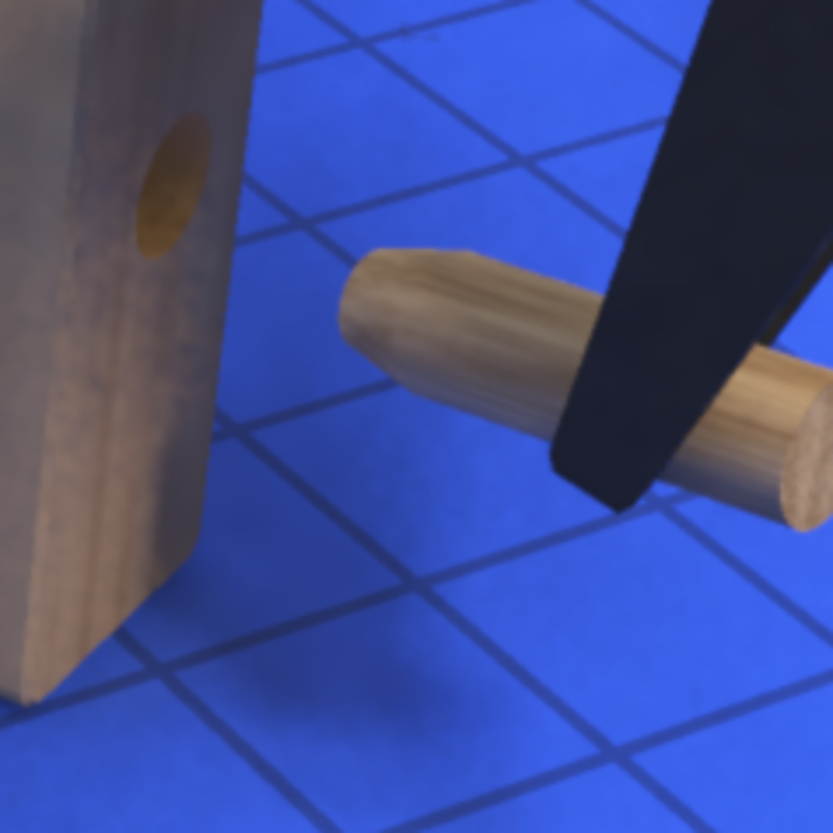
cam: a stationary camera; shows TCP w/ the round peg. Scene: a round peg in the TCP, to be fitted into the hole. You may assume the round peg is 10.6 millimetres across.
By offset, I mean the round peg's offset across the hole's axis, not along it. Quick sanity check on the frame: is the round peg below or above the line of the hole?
Below
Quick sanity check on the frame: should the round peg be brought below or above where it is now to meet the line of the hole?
Above
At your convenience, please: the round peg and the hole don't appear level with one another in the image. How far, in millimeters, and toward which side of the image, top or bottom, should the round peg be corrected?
Toward the top, 2.9 mm
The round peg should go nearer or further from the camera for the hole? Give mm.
Further, 5.3 mm.
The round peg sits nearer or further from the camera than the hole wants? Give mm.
Nearer, 5.3 mm.
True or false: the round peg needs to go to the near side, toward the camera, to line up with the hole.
False
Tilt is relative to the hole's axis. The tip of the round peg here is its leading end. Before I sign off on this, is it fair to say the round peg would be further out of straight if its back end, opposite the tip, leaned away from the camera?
No
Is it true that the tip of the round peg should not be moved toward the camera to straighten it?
No
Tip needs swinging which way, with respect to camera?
Toward the camera.
